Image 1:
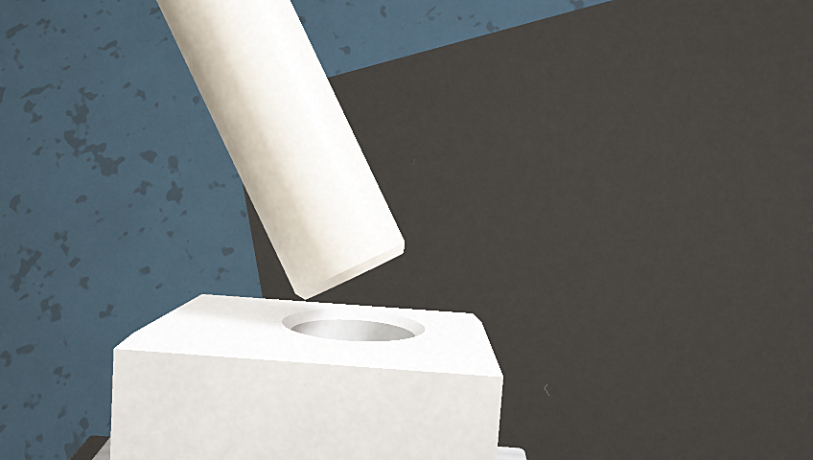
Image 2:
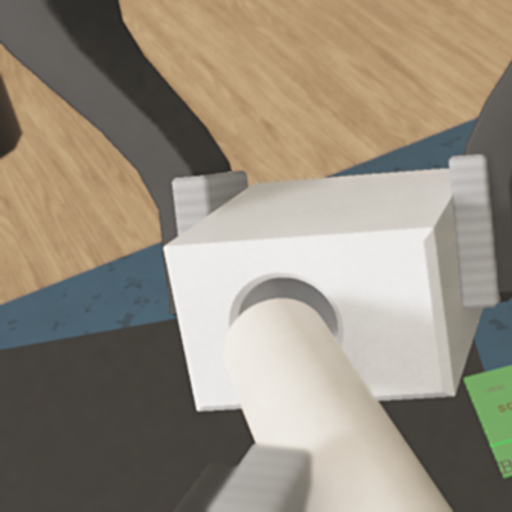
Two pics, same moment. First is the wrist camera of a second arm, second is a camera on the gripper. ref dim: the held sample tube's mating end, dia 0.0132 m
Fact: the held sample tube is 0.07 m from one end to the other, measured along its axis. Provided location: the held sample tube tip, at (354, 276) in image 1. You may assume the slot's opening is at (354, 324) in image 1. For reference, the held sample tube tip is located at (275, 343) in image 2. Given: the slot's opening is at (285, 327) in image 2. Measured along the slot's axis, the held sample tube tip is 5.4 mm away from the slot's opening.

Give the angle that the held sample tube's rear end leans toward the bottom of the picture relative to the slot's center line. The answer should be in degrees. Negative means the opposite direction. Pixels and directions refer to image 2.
2
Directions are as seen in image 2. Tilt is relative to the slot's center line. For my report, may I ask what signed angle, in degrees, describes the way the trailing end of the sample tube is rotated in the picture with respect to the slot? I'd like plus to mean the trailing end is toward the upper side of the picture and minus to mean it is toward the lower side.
-2°
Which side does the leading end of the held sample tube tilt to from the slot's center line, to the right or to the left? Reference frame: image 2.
left
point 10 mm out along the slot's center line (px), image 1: (359, 234)
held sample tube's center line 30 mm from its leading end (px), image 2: (335, 456)
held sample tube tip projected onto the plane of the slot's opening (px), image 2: (288, 327)
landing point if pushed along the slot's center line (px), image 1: (351, 323)
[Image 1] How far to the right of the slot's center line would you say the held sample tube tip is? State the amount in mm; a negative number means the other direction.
-0.3
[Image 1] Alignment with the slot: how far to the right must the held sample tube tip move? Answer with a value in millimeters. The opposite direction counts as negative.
0.3
